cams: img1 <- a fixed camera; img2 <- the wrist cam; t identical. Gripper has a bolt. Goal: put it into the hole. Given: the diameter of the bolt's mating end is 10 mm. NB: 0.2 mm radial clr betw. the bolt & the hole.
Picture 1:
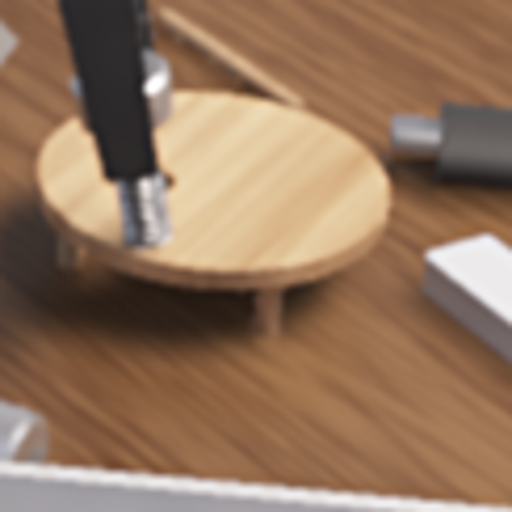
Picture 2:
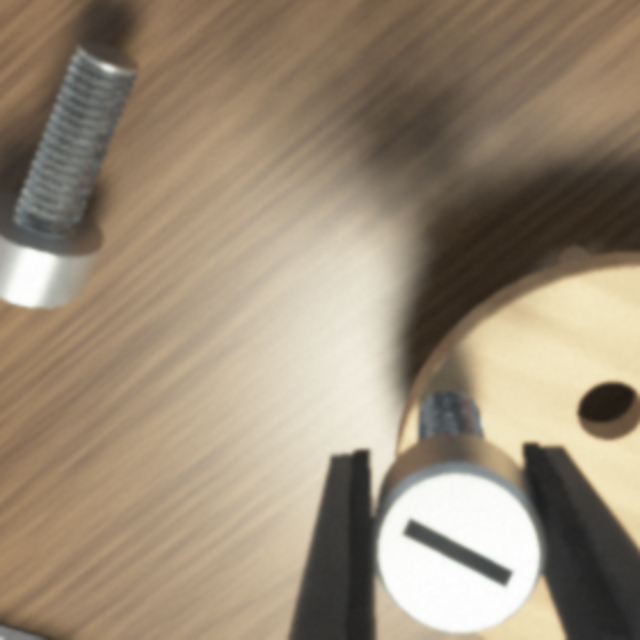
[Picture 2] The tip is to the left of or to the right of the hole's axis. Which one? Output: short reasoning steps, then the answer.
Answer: Tip at (449, 420), hole at (610, 411)
Gap along the axis ≈ 1.2 mm
Pushed straight in, it lands at (448, 415)
Its miss has a component of 155.4 px to the left
Scale that way ≈ 6.62 px/mm
Offset = 155.4 / 6.62 = 23.5 mm
Final answer: left

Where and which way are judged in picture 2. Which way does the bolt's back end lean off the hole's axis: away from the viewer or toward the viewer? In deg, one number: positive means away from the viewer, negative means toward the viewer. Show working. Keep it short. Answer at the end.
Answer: If it were straight, the bolt would be seen about 34° from end-on
It's seen about 21° from end-on
Its back end leans 34 - 21 = 13° toward the viewer, so its tip points away from the viewer
Final answer: -13

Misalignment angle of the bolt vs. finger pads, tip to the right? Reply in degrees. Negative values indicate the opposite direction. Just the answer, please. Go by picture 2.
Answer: 4
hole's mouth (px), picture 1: (152, 180)
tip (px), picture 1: (149, 236)
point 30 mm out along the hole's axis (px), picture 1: (162, 49)
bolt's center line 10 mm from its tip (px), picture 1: (141, 194)
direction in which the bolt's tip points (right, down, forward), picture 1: [0.18, 0.80, 0.58]
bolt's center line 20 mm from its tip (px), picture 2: (453, 478)
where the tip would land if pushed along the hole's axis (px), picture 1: (148, 241)
